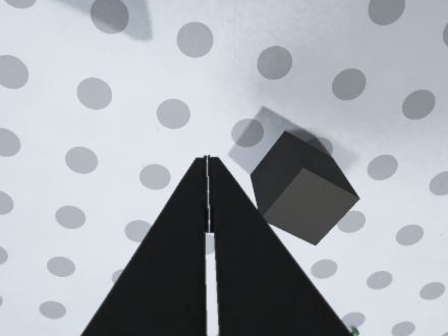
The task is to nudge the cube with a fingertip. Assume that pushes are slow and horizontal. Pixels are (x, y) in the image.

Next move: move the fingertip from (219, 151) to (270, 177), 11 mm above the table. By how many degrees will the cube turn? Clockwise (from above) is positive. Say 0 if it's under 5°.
-17
